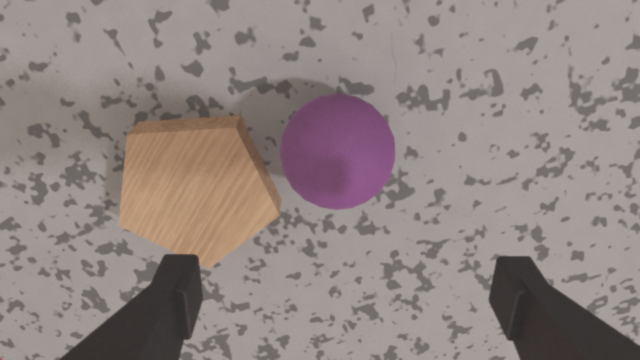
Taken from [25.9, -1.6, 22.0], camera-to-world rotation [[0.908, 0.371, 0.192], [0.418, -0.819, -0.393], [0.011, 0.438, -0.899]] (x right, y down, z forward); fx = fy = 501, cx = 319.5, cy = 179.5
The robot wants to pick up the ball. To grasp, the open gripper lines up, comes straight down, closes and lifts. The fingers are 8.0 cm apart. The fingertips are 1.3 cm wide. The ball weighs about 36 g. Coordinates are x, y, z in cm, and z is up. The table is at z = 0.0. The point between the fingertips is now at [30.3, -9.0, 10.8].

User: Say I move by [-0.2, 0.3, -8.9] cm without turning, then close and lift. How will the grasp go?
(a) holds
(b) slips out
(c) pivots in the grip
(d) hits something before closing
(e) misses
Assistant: a

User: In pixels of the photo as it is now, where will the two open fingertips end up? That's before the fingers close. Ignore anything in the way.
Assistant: [241, 144] and [426, 146]

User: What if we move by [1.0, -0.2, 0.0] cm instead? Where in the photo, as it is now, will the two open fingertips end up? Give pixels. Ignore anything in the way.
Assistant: [234, 294] and [519, 296]

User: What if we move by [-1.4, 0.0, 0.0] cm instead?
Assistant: [150, 259] and [447, 261]

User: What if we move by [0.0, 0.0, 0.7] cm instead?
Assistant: [195, 294] and [500, 295]
